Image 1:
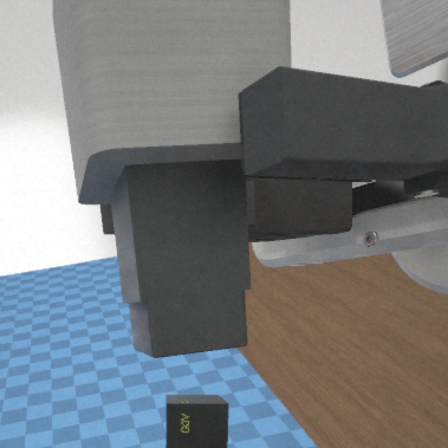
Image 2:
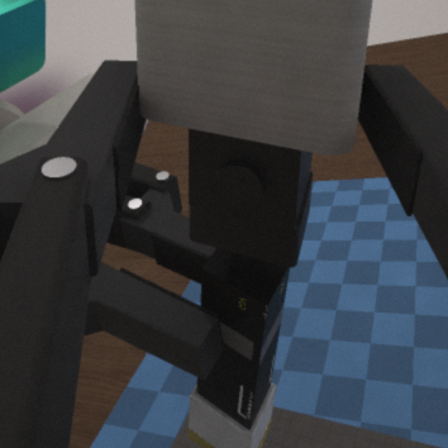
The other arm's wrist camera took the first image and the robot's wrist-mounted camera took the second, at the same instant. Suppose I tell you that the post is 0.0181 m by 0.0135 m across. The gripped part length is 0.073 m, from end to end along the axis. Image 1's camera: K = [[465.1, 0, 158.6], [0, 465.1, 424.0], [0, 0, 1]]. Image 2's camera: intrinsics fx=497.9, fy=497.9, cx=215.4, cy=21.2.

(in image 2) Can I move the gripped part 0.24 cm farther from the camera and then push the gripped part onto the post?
Not yet. That move goes the wrong way. Swing the gripped part's tail end 3° right and 8° closer to the camera, pivoting on its leading end. Twist it 12° clockwise, as seen from its tail end. Shift the gripped part 0.24 cm closer to the camera. Then slide it straight on.

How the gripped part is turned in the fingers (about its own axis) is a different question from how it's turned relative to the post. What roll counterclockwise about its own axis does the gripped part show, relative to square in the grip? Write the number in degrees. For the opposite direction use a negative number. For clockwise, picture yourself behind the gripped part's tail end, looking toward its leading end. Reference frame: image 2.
-18

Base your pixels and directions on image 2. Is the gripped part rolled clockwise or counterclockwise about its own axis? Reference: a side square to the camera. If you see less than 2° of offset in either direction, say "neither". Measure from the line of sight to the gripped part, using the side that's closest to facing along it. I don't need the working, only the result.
Clockwise
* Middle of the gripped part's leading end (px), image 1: (186, 347)
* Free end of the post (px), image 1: (194, 399)
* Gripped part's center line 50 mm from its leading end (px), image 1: (164, 100)
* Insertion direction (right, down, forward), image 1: [0.00, 0.99, 0.17]
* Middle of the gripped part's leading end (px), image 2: (251, 224)
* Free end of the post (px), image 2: (246, 265)
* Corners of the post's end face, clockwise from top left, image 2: (228, 230), (290, 263), (267, 306), (202, 268)
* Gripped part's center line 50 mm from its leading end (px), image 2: (260, 31)
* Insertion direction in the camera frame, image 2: [-0.04, 0.89, 0.46]
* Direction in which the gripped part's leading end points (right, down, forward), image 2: [-0.02, 0.94, 0.33]
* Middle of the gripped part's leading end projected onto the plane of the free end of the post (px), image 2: (248, 257)
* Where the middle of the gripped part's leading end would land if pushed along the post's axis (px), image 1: (185, 399)
